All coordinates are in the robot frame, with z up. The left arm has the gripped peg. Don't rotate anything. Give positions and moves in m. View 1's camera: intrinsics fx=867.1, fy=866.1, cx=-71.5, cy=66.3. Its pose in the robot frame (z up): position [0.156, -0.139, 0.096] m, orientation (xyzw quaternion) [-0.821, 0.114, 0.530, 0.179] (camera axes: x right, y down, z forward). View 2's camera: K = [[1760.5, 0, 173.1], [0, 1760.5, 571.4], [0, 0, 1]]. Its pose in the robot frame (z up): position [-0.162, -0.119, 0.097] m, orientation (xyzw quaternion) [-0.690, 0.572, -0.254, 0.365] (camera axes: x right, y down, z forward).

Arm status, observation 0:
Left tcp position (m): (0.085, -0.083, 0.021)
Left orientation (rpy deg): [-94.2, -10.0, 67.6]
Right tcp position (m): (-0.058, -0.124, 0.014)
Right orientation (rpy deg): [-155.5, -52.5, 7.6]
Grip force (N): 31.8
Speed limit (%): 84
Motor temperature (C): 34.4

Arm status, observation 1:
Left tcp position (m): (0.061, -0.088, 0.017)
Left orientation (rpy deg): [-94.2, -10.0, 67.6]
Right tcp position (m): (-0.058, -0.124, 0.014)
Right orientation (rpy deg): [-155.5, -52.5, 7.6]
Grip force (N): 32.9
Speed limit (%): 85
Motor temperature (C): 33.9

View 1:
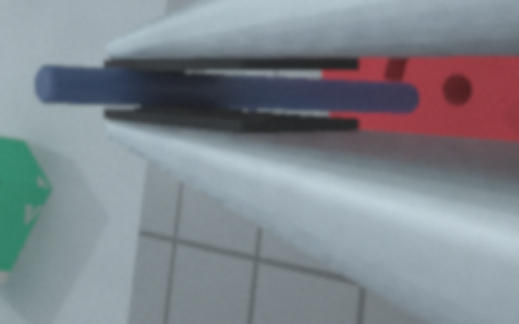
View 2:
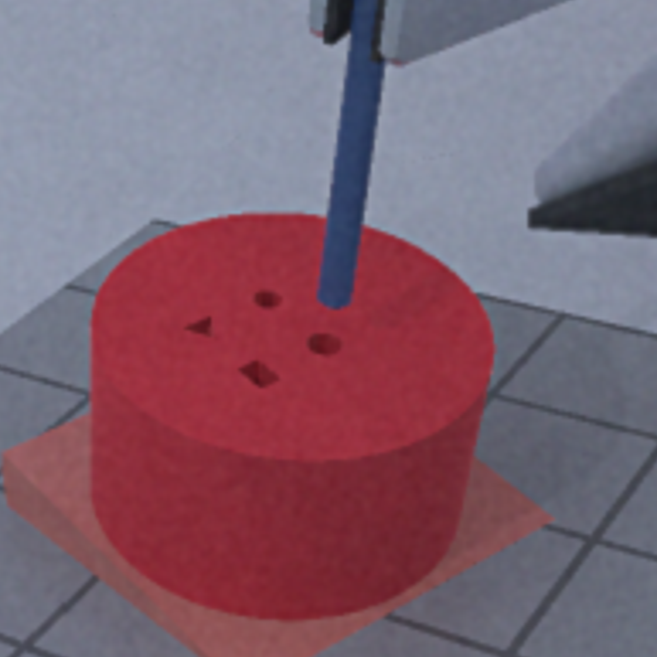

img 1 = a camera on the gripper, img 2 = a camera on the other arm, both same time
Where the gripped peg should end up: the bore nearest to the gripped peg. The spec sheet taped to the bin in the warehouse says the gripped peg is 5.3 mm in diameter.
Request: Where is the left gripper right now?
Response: (0.061, -0.088, 0.017)
